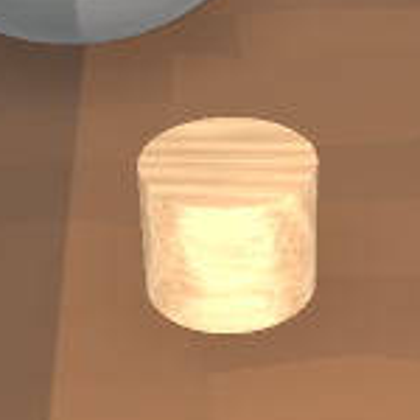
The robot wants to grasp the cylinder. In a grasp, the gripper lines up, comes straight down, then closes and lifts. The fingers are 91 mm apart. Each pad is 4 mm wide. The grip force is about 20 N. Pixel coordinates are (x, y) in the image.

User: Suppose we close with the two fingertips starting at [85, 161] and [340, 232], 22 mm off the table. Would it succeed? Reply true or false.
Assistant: true
